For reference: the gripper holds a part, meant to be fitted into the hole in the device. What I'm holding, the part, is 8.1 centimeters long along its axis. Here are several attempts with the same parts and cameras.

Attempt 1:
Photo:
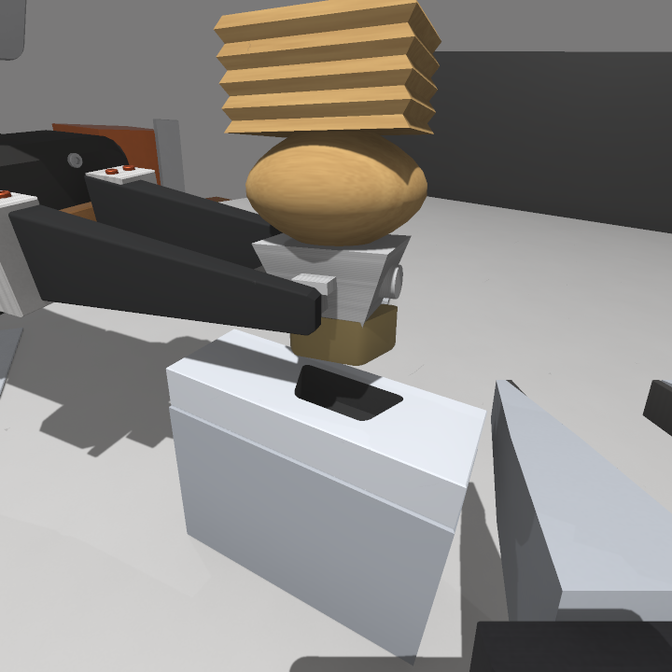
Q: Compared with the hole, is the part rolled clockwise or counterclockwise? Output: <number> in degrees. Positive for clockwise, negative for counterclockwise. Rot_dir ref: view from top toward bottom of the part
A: -5
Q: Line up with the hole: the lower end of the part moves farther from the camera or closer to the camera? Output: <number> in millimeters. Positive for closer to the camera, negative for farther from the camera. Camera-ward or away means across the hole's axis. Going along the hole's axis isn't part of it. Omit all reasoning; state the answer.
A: +9.8
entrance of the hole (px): [340, 393]
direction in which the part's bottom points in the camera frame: [0.00, 0.92, 0.40]

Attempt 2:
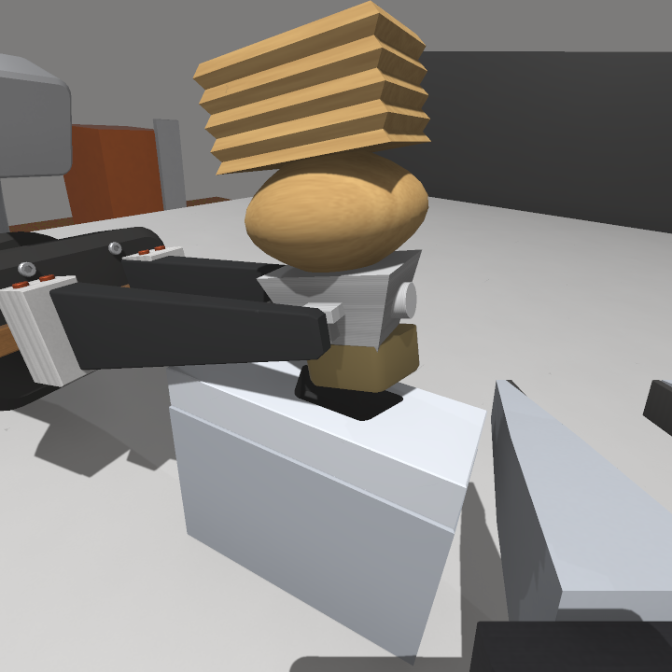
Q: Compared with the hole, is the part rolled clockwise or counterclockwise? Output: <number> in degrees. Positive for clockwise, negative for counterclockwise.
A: 0
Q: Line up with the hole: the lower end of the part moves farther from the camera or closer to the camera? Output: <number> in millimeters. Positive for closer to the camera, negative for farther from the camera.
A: +2.4
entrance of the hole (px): [340, 393]
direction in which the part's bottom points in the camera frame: [0.15, 0.92, 0.36]

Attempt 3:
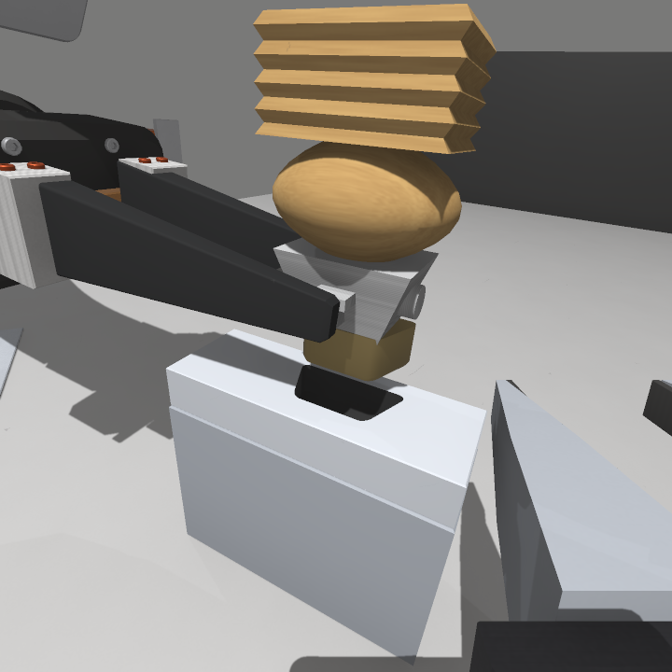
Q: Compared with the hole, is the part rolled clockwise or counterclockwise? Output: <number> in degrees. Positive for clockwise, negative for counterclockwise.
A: 0
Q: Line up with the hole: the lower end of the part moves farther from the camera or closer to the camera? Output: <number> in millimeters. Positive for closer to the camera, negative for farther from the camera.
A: +7.3
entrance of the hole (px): [340, 393]
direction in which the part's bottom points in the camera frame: [-0.07, 0.88, 0.46]

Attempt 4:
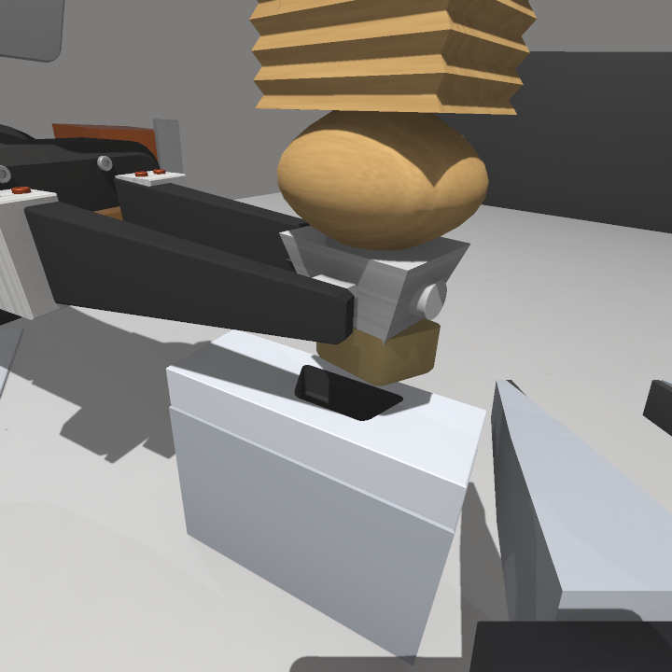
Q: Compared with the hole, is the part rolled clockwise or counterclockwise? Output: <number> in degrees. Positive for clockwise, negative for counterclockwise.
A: +16
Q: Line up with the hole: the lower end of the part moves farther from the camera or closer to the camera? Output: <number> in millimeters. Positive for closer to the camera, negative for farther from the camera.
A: -2.3
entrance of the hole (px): [340, 393]
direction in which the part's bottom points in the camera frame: [-0.02, 0.88, 0.48]

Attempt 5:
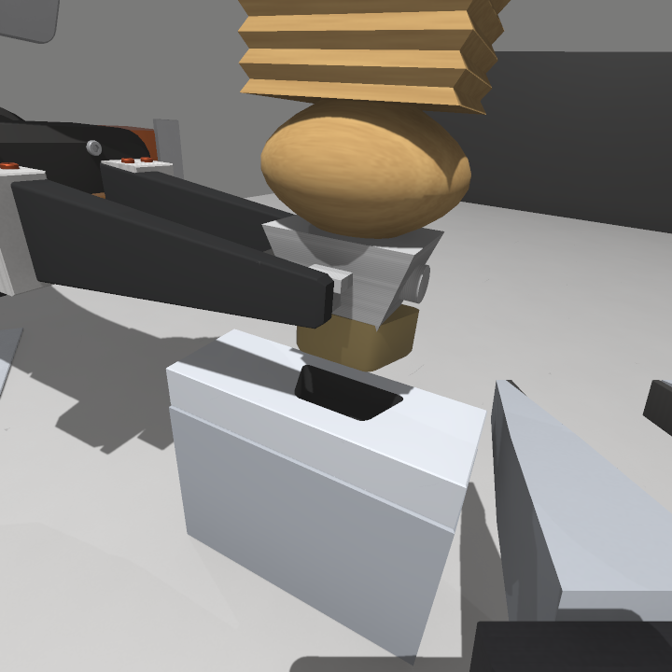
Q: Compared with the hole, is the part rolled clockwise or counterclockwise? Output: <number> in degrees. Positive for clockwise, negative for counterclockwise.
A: 0
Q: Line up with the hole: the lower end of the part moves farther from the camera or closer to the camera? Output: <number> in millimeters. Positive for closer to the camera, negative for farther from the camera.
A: 0.0
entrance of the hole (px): [340, 393]
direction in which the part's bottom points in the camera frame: [-0.07, 0.88, 0.46]

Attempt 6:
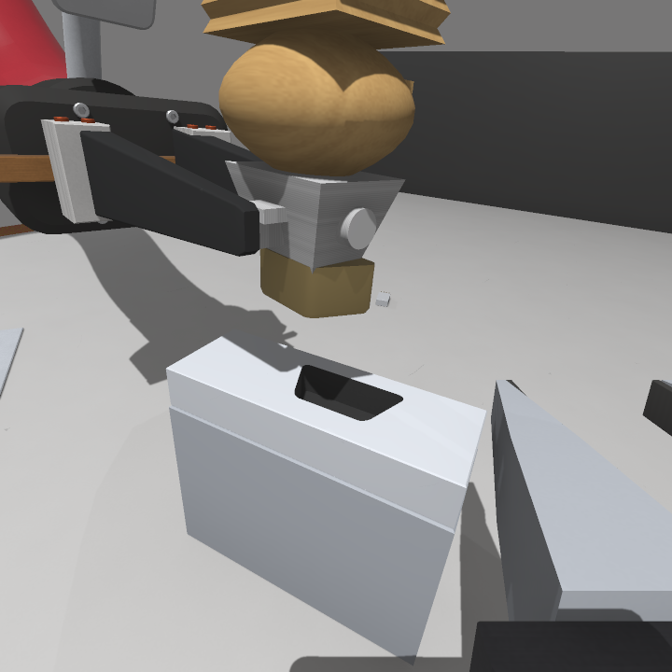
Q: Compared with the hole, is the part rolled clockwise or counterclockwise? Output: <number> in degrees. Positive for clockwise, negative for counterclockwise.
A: +21
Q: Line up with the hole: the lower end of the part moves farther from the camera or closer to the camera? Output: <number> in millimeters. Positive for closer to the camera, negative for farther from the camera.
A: +6.4
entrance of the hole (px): [340, 393]
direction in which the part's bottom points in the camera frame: [-0.07, 0.88, 0.46]

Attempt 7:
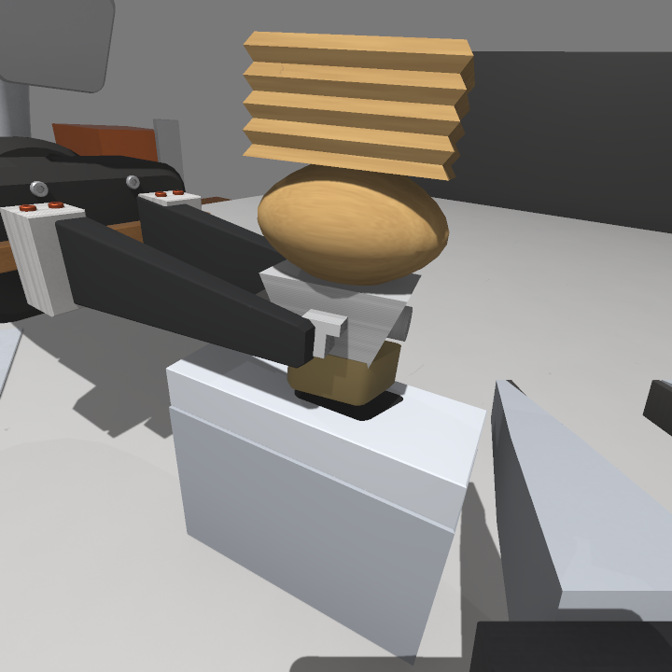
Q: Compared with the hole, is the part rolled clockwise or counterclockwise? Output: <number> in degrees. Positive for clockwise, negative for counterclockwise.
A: -8
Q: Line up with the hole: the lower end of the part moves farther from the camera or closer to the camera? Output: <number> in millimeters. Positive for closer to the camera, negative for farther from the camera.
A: +1.1
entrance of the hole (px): [340, 393]
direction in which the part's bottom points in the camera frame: [-0.10, 0.91, 0.41]

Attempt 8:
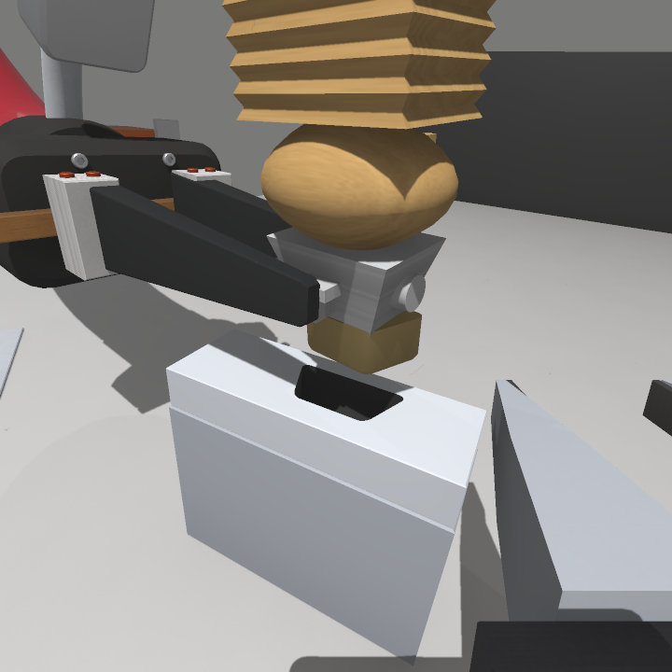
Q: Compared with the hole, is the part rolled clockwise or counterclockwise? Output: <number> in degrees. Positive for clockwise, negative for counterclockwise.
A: +14
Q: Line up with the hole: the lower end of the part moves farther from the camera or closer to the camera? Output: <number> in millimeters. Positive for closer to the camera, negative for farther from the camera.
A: +5.0
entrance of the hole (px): [340, 393]
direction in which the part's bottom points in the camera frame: [0.02, 0.85, 0.52]
